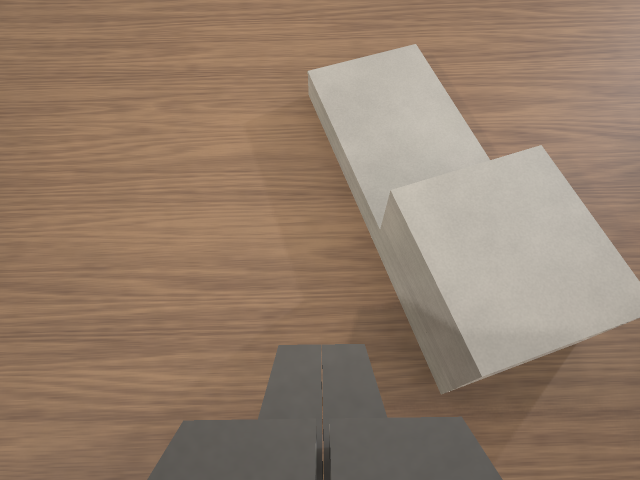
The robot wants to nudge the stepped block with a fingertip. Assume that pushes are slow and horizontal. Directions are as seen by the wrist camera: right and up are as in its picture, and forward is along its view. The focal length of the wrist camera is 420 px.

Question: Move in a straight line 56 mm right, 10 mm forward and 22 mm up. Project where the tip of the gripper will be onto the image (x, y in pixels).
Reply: (493, 300)

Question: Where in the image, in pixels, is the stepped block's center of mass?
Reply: (453, 217)

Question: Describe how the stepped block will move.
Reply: It slides, and turns counterclockwise by about 20° (seen from above).
